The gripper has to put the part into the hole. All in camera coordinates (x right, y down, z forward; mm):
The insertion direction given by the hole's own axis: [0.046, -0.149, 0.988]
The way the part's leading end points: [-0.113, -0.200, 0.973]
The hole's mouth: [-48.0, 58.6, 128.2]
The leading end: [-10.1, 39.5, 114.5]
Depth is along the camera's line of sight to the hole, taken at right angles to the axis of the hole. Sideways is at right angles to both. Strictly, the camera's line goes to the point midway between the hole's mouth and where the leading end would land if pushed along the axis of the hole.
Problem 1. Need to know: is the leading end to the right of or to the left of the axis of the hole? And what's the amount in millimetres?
24.6 mm right

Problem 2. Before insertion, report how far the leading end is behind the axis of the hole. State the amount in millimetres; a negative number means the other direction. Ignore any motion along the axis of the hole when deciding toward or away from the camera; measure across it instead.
-36.2

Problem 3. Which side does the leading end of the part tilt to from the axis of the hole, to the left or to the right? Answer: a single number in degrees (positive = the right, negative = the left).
-9
